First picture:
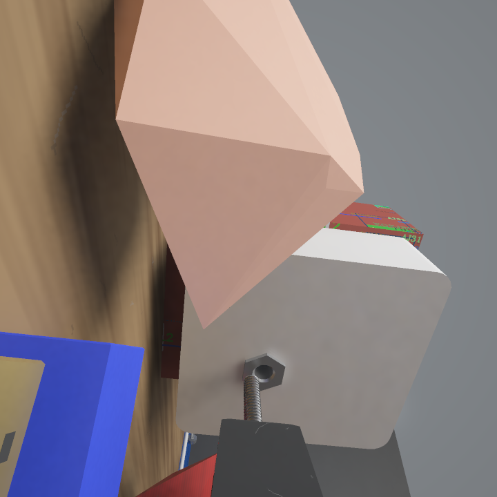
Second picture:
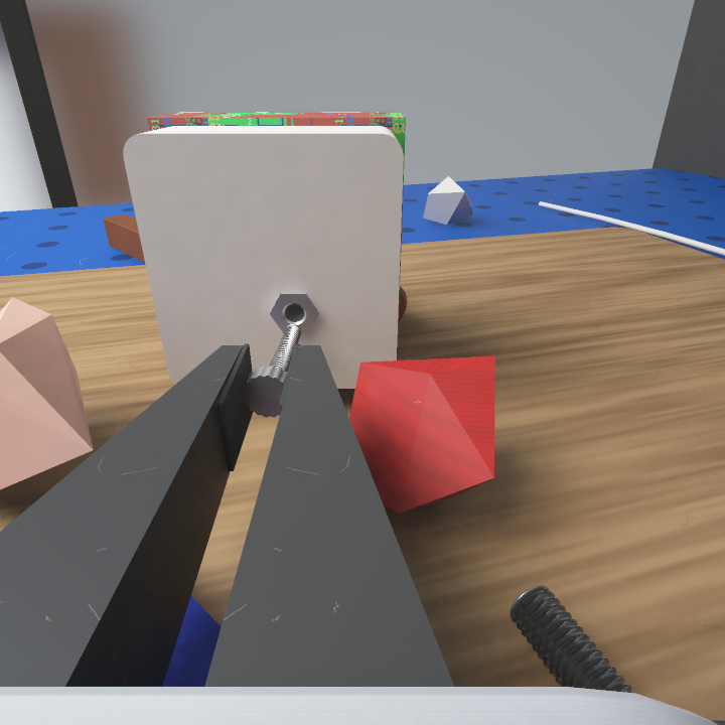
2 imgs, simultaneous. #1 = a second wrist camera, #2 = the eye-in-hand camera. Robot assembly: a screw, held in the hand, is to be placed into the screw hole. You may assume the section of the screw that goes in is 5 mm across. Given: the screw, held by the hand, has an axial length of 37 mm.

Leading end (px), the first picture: (251, 380)
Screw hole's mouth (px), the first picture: (263, 373)
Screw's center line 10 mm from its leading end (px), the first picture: (252, 405)
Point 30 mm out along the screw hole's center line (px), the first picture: (269, 462)
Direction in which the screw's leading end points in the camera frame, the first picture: [-0.02, -0.34, 0.94]
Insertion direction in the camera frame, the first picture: [-0.01, -0.39, 0.92]
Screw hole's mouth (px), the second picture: (294, 314)
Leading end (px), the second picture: (293, 331)
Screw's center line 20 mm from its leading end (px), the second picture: (280, 362)
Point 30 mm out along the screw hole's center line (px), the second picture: (280, 361)
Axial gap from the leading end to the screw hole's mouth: 4 mm
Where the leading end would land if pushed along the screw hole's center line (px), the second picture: (295, 326)
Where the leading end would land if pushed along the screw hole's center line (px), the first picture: (251, 372)
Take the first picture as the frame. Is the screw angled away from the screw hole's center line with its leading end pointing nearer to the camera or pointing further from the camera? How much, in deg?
3.0° further
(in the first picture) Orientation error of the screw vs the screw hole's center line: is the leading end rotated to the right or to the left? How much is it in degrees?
0.7° left
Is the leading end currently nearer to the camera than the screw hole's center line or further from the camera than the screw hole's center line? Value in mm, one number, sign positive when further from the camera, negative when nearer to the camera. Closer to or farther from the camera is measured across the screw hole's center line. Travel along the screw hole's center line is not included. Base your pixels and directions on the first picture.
-1
